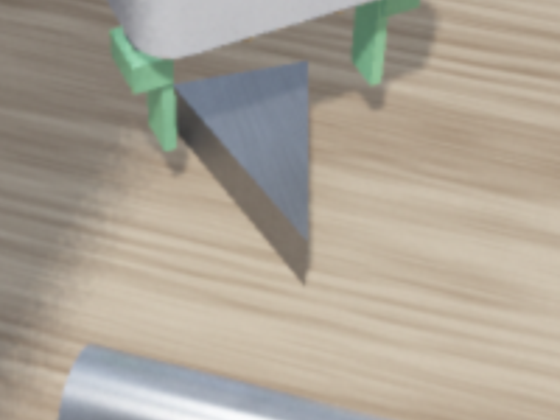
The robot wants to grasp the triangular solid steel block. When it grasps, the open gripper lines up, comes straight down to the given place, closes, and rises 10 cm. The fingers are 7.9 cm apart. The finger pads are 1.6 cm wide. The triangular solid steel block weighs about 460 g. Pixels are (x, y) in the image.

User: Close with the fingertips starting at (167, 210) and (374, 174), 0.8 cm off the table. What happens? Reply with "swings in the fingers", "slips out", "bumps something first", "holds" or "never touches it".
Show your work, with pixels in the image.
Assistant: Way in: clear.
The fingers overlap it by 1.6 cm from their tips.
Width at the pads: 2.7 cm
Once gripped, the pads press on it about 15° from head-on.
Weight: about 460 g
Center of mass: (260, 147), 2.0 cm horizontally from the middle of where it's gripped
The pads can hold that.
Answer: holds
